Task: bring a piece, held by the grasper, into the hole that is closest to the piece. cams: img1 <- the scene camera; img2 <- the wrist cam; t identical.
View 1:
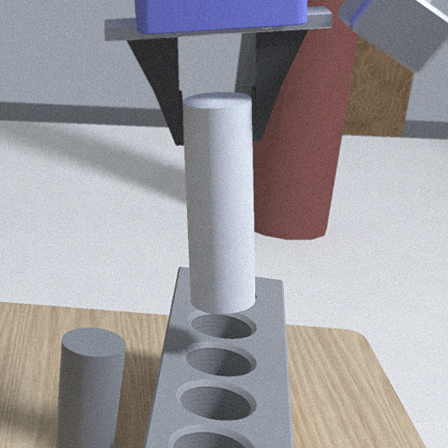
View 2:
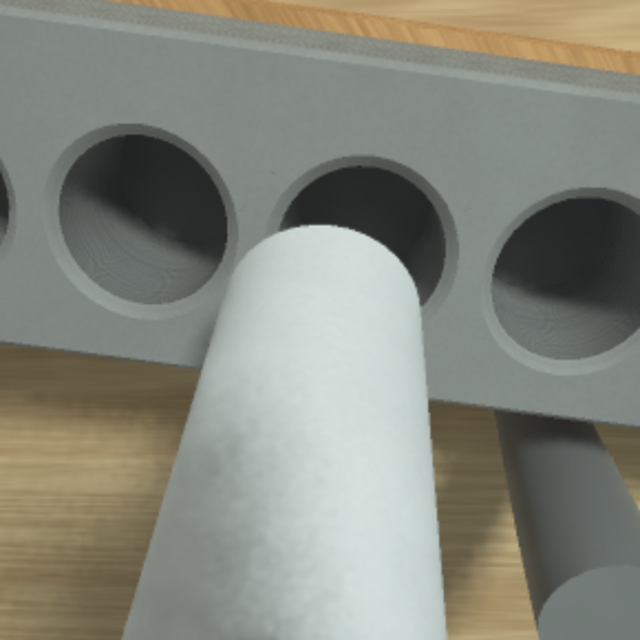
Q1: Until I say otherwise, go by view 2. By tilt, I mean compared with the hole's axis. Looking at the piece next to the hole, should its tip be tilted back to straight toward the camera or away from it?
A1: Its tip should be tilted back away from the camera.
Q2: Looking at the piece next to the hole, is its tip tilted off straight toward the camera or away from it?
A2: Its tip is tilted off toward the camera.
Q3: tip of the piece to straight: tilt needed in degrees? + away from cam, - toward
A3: +9°
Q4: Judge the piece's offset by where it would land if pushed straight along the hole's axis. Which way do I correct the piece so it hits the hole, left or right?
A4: right
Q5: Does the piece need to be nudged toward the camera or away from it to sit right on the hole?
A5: Toward it
